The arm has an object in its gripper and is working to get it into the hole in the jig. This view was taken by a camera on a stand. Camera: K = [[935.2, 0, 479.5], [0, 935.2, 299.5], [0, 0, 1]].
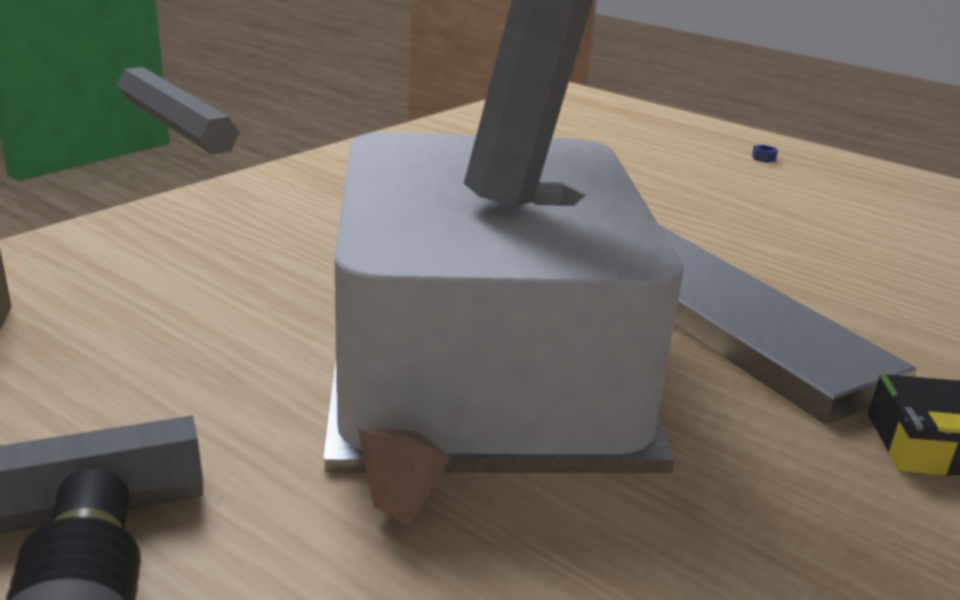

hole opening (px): (550, 193)
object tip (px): (498, 192)
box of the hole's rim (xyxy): [516, 182, 584, 205]
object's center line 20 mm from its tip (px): (521, 109)
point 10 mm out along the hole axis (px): (554, 154)
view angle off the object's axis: 74°
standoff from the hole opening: 4.1 mm
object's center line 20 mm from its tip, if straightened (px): (504, 107)
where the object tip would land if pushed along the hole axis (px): (497, 209)
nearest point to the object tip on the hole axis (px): (552, 177)
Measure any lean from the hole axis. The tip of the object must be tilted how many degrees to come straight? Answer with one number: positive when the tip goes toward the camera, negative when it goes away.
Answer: -5°
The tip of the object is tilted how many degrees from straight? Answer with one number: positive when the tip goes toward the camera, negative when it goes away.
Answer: +5°
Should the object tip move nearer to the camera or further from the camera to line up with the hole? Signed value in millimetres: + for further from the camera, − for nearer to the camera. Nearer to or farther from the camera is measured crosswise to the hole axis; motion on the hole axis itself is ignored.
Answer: 13.2
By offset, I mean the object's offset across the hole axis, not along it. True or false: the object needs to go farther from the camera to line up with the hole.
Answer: True
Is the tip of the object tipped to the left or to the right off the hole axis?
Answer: left
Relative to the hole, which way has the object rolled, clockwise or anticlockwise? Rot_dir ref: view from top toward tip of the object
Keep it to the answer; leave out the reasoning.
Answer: clockwise
